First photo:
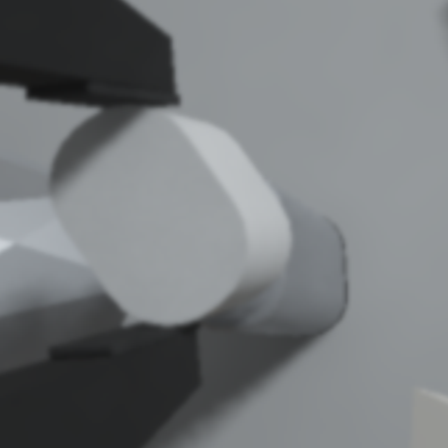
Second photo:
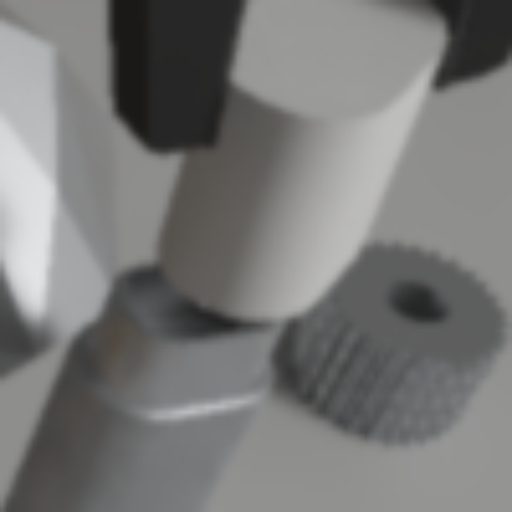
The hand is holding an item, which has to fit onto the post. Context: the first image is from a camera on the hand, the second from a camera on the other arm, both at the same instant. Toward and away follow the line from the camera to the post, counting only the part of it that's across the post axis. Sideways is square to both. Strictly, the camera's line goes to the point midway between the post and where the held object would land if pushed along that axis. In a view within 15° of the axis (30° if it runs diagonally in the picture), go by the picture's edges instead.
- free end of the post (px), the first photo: (212, 243)
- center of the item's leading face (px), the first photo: (206, 214)
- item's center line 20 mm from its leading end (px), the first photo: (173, 214)
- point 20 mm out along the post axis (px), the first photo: (182, 232)
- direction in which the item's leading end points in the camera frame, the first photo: [0.18, -0.07, 0.98]
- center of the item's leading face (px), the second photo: (258, 243)
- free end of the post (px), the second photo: (200, 298)
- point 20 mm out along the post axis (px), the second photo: (252, 187)
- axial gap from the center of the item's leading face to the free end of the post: 11.0 mm
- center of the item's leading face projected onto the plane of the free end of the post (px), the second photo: (230, 302)
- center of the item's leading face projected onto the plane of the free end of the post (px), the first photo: (221, 220)
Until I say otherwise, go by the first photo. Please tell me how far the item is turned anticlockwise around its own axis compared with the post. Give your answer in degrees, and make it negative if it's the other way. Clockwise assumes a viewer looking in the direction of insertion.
32
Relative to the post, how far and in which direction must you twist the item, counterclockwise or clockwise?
Twist it 32° clockwise.
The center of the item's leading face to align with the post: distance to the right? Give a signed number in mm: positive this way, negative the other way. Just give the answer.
-1.5
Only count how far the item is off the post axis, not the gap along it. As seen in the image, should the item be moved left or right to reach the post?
Left
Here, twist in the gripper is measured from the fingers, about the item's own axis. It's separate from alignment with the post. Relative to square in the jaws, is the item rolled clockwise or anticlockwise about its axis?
anticlockwise
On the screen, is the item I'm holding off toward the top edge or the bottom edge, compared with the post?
top
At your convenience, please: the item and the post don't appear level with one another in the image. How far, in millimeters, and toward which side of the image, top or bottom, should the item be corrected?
Toward the bottom, 3.7 mm
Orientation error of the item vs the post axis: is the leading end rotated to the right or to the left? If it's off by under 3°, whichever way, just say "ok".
ok
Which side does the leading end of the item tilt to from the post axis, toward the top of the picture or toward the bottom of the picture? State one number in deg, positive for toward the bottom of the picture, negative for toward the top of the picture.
-6
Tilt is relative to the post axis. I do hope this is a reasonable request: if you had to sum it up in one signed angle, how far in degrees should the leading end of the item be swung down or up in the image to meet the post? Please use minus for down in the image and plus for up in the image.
-6°
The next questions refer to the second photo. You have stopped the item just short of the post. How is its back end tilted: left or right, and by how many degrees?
Left, 4°
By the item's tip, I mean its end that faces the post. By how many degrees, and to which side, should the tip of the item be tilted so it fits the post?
4° to the left
